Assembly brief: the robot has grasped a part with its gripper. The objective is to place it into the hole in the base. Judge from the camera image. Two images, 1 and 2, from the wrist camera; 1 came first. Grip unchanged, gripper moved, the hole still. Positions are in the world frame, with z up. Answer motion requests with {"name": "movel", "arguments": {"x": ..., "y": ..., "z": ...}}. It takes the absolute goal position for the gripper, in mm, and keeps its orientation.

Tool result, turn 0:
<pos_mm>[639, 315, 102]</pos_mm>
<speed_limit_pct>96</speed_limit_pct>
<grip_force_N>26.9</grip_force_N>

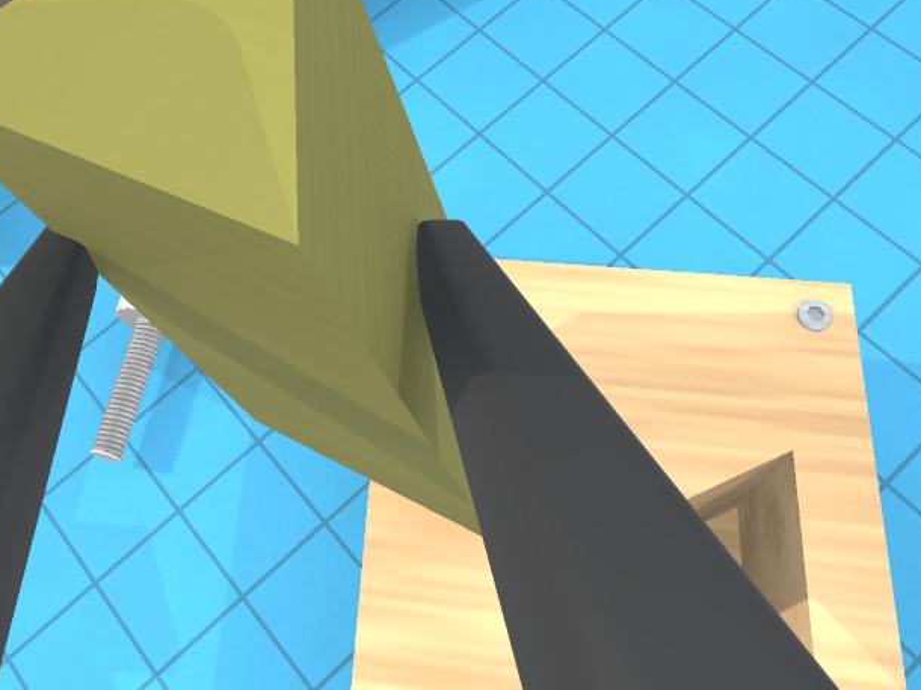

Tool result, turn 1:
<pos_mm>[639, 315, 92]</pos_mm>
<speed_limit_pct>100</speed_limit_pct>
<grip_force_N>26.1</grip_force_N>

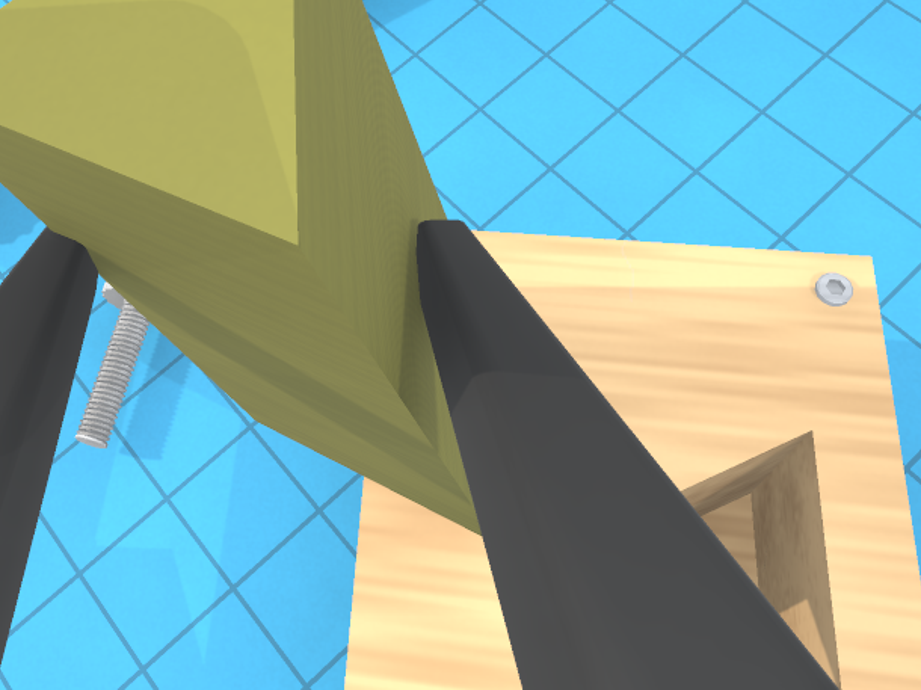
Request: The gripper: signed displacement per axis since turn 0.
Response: [0, 0, -10]
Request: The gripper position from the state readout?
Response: [639, 315, 92]
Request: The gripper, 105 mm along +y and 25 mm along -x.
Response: {"name": "movel", "arguments": {"x": 614, "y": 420, "z": 92}}
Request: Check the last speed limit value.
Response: 100%
